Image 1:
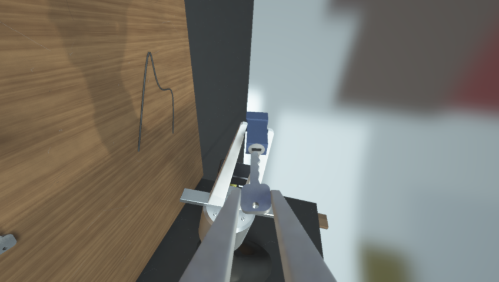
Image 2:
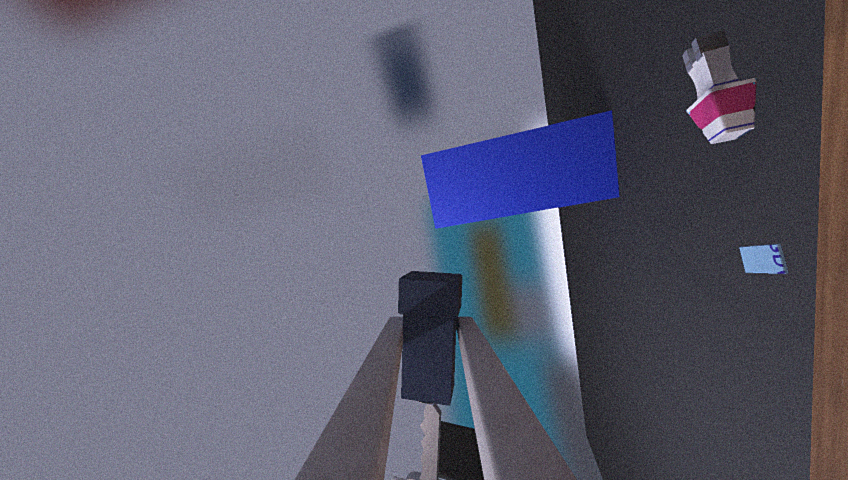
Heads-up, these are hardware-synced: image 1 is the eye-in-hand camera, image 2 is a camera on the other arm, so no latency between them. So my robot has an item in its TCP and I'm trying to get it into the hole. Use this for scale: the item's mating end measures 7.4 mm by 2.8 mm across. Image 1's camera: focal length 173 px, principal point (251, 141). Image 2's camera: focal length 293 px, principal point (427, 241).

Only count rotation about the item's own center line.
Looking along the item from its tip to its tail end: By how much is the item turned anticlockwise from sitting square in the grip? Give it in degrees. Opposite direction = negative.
-3
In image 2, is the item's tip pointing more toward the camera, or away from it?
toward
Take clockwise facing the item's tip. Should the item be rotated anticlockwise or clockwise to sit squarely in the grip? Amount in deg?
anticlockwise, 3 degrees
